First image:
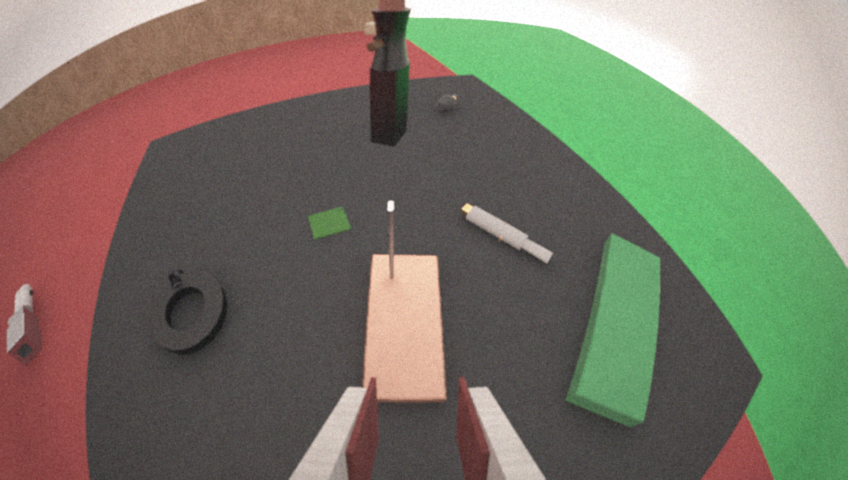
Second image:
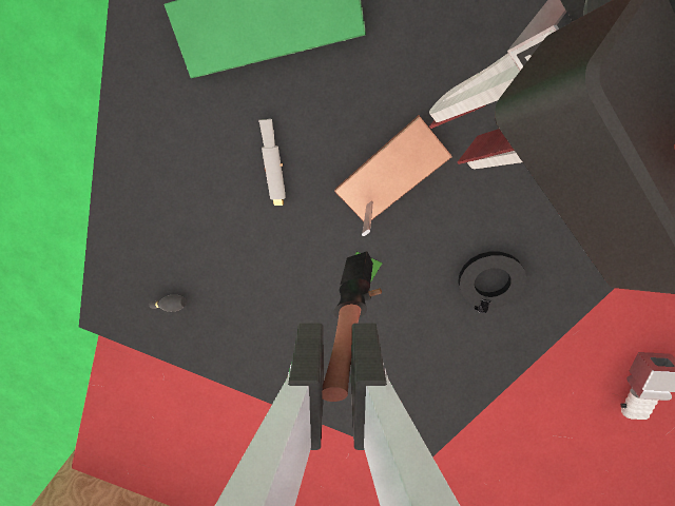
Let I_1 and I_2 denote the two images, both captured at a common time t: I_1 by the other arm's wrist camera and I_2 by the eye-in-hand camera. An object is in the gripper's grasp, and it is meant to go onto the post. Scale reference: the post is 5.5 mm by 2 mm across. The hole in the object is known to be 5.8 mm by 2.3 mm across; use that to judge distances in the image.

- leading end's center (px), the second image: [360, 260]

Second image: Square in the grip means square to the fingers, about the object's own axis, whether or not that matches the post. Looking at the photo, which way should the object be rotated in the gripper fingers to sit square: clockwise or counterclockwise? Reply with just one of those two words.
clockwise

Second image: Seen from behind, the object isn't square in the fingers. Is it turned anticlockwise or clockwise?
anticlockwise
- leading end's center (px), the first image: [389, 136]
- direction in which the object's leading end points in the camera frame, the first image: [-0.06, 0.69, 0.72]
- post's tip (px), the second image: [365, 232]

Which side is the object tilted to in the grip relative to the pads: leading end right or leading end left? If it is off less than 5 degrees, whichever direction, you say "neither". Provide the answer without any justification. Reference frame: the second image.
right
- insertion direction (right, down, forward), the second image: [0.12, -0.49, 0.86]
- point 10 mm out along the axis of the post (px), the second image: [364, 241]

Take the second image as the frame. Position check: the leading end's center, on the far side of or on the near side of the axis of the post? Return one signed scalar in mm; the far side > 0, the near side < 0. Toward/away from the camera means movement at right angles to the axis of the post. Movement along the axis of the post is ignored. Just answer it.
2.0

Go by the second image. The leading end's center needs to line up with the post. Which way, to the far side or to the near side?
near side

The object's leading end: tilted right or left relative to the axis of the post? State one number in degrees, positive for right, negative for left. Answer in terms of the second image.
2

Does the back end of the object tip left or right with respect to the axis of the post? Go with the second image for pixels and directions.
left
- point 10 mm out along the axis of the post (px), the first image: [390, 184]
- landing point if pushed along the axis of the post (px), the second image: [363, 235]

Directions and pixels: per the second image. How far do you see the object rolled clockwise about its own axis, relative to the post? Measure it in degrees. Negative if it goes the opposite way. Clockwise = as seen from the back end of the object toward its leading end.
18

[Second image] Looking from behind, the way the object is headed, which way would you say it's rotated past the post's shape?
Clockwise.
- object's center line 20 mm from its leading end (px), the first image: [390, 76]
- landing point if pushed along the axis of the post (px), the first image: [389, 201]

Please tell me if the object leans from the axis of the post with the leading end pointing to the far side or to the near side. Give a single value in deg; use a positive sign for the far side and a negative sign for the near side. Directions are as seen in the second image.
-1

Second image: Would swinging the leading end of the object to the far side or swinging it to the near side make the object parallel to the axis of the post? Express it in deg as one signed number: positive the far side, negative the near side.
1
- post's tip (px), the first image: [390, 205]
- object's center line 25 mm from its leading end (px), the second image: [354, 290]
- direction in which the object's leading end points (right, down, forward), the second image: [0.15, -0.51, 0.85]

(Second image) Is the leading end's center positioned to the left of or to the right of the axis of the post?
left

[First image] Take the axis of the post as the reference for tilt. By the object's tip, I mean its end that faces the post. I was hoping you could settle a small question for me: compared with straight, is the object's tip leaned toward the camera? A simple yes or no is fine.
Yes

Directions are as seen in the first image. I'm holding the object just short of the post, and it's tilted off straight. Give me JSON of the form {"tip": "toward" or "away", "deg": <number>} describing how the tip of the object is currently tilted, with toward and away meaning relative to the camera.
{"tip": "toward", "deg": 2}
